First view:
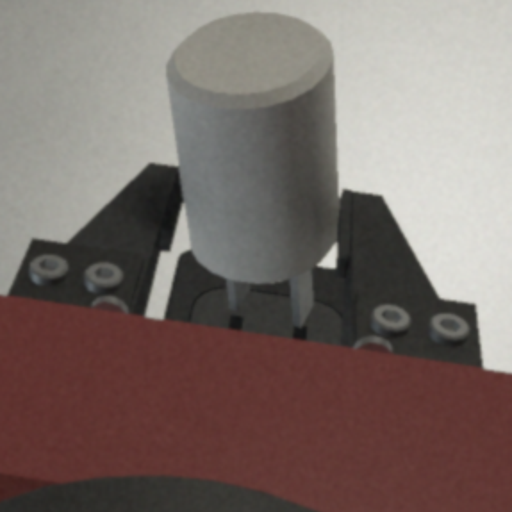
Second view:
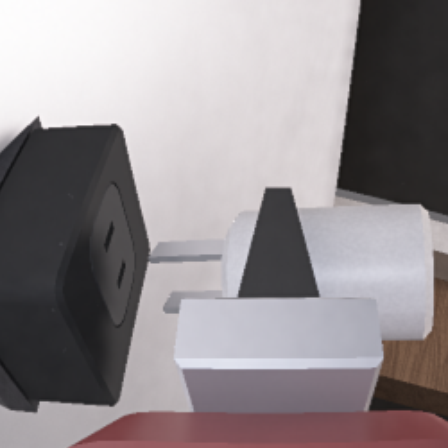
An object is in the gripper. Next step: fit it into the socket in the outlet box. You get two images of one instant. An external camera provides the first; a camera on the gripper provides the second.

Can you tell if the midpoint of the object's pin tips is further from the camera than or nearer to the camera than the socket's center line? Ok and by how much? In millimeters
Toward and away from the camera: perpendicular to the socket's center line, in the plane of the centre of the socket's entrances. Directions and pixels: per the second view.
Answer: nearer, 4.0 mm

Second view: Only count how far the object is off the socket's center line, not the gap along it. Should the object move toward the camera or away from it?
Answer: away

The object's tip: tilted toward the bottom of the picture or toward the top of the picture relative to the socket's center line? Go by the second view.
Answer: down
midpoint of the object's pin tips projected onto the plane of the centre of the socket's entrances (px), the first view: [264, 353]

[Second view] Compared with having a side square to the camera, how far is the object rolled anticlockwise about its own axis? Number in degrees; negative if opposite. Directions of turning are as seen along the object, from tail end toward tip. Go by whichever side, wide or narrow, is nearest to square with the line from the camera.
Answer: 32
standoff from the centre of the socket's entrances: 11.5 mm
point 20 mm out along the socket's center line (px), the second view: [202, 257]
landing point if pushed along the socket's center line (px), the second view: [109, 277]
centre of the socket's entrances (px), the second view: [115, 256]
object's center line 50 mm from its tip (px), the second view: [397, 271]

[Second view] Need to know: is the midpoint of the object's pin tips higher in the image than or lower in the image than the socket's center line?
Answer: lower
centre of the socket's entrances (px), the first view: [267, 332]

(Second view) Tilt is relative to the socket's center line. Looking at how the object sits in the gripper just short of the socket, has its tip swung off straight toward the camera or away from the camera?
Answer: Its tip has swung 11° away from the camera.

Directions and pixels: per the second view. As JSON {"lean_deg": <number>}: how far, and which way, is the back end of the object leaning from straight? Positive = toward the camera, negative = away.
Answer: {"lean_deg": 11}
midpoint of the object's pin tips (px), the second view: [160, 278]
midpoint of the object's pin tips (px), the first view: [271, 308]

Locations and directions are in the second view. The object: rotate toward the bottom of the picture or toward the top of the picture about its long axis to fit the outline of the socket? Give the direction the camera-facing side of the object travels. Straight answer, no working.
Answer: down

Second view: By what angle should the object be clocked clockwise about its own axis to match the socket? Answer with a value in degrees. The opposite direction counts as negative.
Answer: -18

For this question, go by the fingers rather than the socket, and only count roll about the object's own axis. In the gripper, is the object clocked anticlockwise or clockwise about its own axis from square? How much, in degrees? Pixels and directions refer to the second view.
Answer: clockwise, 17°
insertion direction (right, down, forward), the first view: [-0.06, 0.83, 0.56]

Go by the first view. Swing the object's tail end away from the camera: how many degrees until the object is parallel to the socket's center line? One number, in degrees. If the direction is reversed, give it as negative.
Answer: 5
